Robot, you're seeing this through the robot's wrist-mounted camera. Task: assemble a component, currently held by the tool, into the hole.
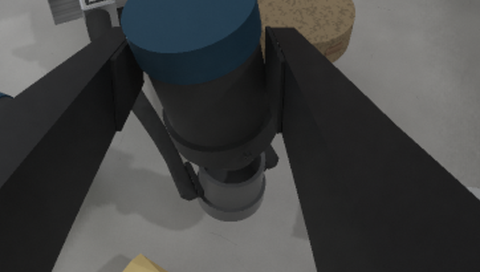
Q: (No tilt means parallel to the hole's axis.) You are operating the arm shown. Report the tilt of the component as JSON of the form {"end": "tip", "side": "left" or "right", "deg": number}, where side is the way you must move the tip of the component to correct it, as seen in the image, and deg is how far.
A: {"end": "tip", "side": "left", "deg": 11}
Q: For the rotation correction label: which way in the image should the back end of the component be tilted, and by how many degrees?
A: Right, 11°
